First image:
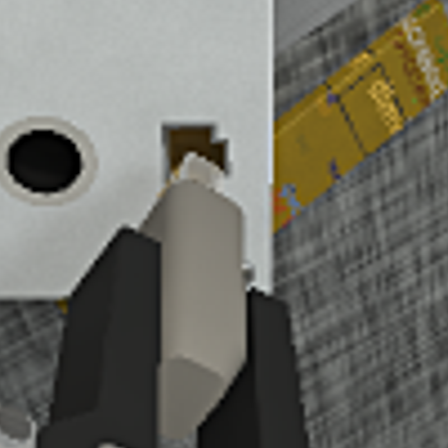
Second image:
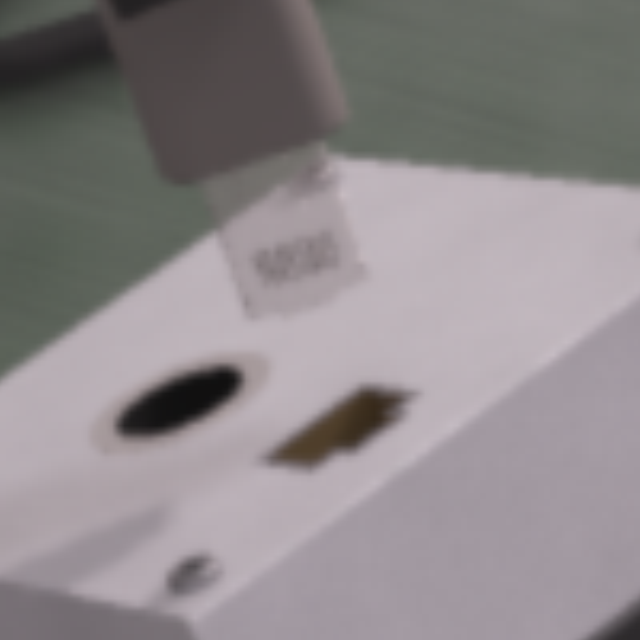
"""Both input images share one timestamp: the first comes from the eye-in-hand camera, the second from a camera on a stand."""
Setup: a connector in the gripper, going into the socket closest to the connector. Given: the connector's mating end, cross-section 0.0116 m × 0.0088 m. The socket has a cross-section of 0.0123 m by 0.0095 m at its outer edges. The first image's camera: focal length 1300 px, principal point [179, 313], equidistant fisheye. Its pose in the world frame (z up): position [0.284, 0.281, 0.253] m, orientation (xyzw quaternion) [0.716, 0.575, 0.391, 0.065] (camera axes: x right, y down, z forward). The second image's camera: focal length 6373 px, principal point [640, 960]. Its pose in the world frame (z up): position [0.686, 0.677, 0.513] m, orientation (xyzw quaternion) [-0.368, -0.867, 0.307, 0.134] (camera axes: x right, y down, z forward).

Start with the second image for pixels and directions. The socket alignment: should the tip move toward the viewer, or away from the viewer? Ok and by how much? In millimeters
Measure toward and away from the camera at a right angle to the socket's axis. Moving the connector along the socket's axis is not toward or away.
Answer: 1.6 mm toward
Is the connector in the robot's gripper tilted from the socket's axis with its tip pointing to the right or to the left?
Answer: Left
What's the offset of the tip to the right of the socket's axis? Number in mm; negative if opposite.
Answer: 2.4
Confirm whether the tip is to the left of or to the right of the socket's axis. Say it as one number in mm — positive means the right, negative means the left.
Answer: 2.4
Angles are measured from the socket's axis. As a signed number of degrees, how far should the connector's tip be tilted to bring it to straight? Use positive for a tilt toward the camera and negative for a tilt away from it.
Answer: -3°
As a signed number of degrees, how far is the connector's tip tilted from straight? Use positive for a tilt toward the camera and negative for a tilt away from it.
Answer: +3°
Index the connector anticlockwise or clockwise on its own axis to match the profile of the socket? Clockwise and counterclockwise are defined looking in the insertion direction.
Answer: Anticlockwise
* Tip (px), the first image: [188, 185]
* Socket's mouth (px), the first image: [189, 158]
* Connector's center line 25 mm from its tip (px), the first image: [183, 267]
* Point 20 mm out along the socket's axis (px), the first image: [189, 224]
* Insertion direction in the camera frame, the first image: [0.01, -0.63, 0.77]
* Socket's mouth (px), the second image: [338, 427]
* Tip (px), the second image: [307, 291]
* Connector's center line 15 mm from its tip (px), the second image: [254, 143]
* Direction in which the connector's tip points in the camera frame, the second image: [0.30, 0.86, 0.41]
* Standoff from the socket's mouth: 12.9 mm
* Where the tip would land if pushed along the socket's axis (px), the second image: [359, 411]
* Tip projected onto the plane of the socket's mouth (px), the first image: [188, 144]
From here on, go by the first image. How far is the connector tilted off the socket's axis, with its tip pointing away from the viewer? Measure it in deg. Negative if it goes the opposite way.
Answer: 5
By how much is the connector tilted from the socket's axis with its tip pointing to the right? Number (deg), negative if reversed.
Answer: 1
